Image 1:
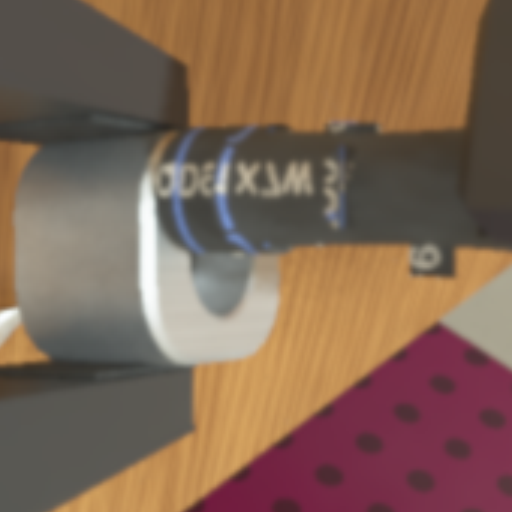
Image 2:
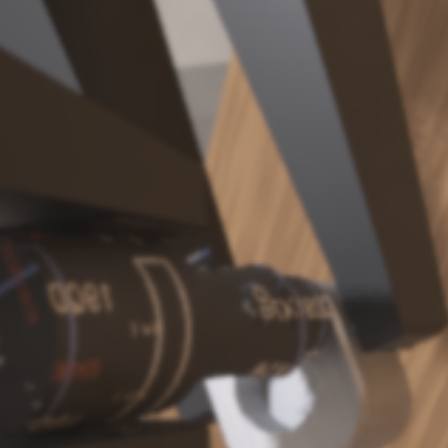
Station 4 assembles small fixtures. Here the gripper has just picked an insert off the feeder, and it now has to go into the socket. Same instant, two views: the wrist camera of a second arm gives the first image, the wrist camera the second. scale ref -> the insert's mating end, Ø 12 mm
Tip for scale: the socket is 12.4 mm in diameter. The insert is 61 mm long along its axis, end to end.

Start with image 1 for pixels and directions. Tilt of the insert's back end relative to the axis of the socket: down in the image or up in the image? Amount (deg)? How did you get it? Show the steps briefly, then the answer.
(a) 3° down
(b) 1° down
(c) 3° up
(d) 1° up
Tip at (187, 190)
20 mm back along its center line: (380, 188)
If it were straight, that would be at (378, 178)
The difference has a component of 9.8 px down in the image
At about 11.36 px/mm, that's 9.8 / 11.36 = 0.9 mm
Its back end leans asin(0.9 / 20) = 3° that way, so its tip points up in the image
So: a
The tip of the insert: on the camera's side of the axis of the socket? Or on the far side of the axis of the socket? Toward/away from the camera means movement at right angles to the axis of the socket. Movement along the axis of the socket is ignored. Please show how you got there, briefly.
Image 1: tip at (187, 190), socket at (224, 255)
Image 2: tip at (293, 319), socket at (275, 386)
Let g be the gap along the axis, d the offset away from image 1's camera, and s the offset downward in image 1
s ≈ -6.5 mm
In image 1 it looks -3.3 mm out along the axis: 0.86 g + 0.52 d + 0.01 s = -3.3
In image 2 it looks -8.8 mm across the axis (down is positive): 0.94 d + 0.35 s = -8.8
Solving: g = 0.4 mm, d = -6.9 mm
So: Camera's side
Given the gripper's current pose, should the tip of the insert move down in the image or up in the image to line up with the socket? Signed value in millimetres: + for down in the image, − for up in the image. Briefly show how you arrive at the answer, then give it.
Tip at (187, 190), socket at (224, 255)
Gap along the axis ≈ 0.4 mm
Pushed straight in, it lands at (184, 190)
Its miss has a component of 66.5 px up in the image
Scale that way ≈ 10.17 px/mm
Offset = 66.5 / 10.17 = 6.5 mm
So: 6.5
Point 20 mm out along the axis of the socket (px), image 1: (408, 250)
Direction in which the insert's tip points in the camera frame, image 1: [-0.87, -0.04, 0.50]
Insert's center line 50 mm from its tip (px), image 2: (49, 331)
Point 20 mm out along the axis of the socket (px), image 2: (197, 391)
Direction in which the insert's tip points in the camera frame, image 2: [0.54, -0.08, 0.84]
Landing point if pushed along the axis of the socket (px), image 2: (294, 319)
